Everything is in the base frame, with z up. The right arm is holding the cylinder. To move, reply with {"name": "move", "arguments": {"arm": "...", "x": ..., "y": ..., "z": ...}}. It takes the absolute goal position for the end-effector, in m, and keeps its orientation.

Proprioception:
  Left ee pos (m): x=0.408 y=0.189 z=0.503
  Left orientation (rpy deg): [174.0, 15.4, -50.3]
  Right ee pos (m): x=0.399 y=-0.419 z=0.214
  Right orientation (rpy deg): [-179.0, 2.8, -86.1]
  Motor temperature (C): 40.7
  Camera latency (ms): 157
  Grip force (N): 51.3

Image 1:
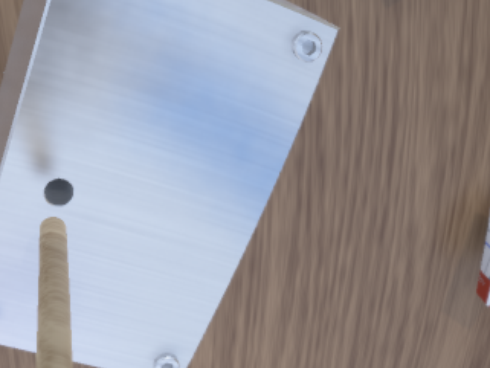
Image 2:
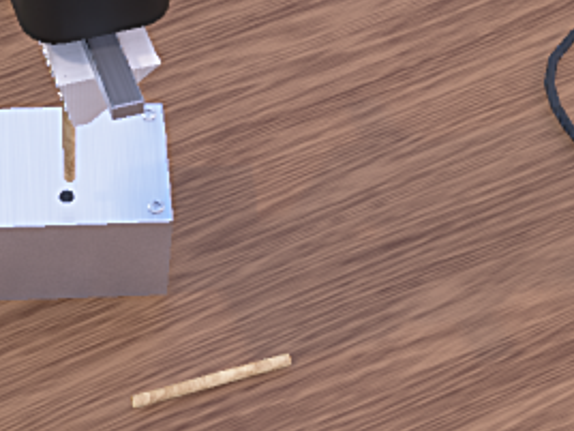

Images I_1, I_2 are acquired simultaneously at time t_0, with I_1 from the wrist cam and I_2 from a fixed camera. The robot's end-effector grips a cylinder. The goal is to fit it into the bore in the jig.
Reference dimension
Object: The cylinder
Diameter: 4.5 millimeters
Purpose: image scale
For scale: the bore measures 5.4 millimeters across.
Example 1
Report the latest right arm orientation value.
[-179.0, 2.8, -86.1]
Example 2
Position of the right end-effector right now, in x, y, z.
x=0.399 y=-0.419 z=0.214
